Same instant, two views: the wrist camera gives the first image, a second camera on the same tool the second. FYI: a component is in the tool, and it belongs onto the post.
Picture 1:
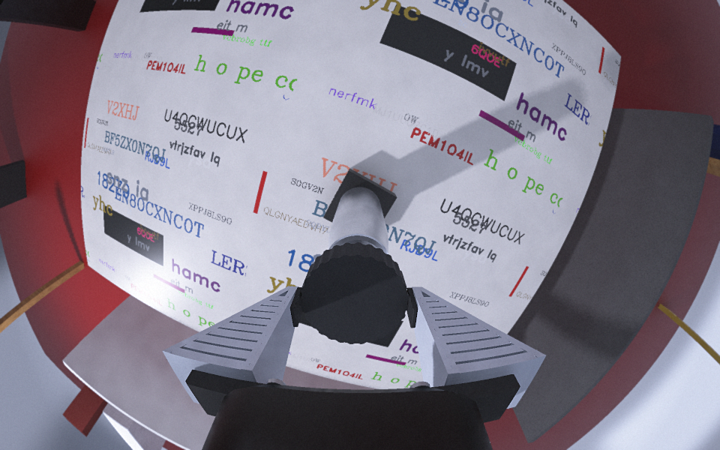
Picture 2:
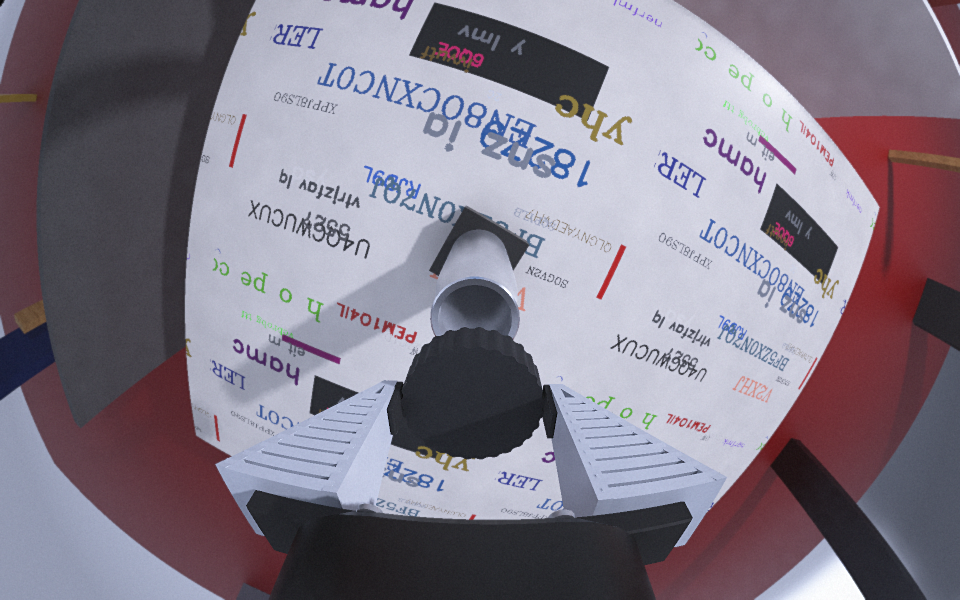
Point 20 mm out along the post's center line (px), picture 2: [473, 339]
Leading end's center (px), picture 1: [354, 288]
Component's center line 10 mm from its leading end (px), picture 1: [354, 300]

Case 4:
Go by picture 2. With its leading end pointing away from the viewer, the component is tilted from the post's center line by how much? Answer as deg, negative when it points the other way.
-2
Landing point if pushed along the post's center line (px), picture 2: [475, 337]
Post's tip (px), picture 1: [357, 264]
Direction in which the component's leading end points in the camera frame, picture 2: [0.01, -0.36, 0.93]
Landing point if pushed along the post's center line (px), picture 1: [356, 252]
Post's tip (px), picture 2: [474, 320]

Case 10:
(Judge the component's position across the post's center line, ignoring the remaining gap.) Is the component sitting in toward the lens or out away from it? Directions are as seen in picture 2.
out

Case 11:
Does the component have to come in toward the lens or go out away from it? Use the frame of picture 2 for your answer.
in
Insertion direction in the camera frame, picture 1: [0.00, -0.33, 0.94]
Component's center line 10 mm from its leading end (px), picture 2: [472, 403]
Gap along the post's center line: 41.4 mm
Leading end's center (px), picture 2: [473, 386]
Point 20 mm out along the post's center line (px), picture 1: [356, 281]

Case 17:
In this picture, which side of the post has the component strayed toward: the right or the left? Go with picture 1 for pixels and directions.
It has strayed toward the left.

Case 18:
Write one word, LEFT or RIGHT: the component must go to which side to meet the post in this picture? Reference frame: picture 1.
RIGHT
